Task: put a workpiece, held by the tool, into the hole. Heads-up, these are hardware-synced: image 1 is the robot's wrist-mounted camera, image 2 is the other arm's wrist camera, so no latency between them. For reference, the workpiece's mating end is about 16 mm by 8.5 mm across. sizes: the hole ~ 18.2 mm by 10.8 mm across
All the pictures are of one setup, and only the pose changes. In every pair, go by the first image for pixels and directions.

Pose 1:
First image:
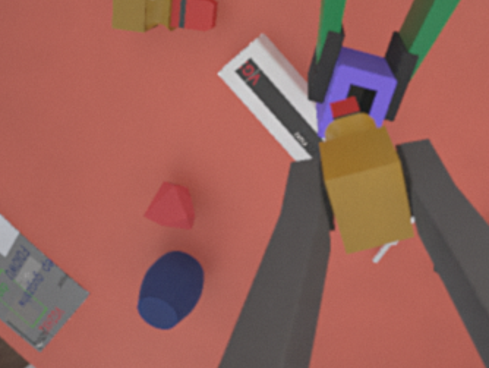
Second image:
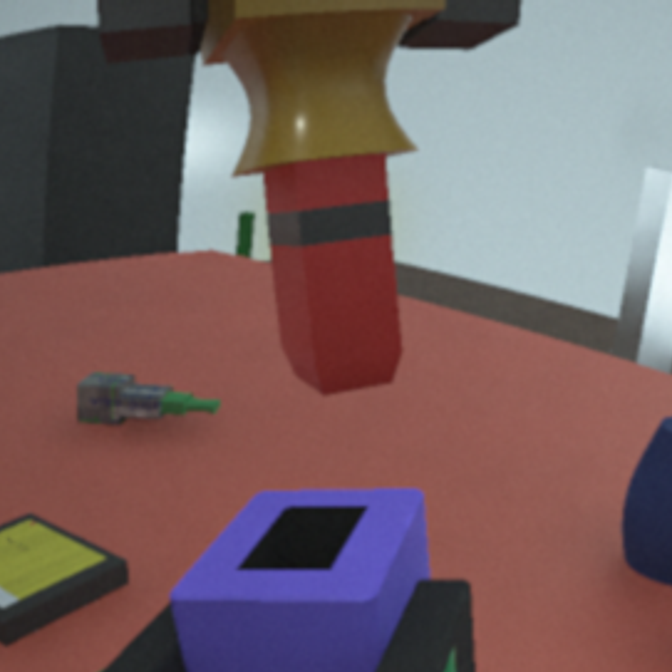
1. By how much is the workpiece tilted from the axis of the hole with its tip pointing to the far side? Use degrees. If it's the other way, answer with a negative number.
-2
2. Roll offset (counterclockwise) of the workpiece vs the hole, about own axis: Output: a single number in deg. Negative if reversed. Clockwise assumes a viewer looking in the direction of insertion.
30
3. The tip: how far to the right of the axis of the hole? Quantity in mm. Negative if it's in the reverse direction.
-4
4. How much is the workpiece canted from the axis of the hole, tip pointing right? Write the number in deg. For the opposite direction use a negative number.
-1
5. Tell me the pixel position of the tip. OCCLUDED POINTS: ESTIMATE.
[346, 116]
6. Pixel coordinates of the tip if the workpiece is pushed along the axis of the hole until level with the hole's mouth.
[341, 96]

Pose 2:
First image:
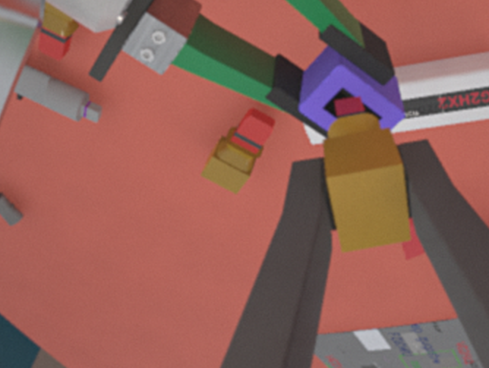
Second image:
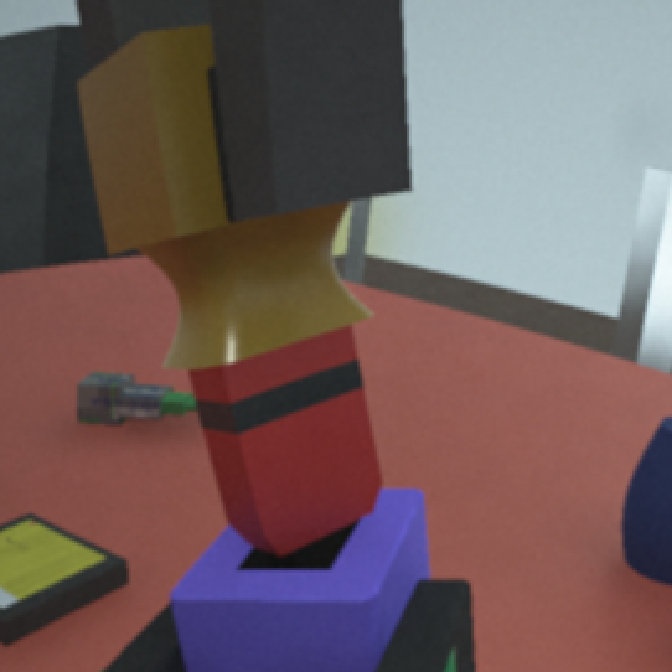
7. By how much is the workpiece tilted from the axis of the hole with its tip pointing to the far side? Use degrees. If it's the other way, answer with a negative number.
5
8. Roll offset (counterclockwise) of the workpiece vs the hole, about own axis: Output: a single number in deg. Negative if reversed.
-40
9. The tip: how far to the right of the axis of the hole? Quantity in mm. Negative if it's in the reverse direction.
-1
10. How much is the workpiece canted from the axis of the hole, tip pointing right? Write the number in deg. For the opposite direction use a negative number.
-5
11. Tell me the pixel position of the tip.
[350, 115]
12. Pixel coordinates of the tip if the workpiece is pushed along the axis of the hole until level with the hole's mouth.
[350, 114]
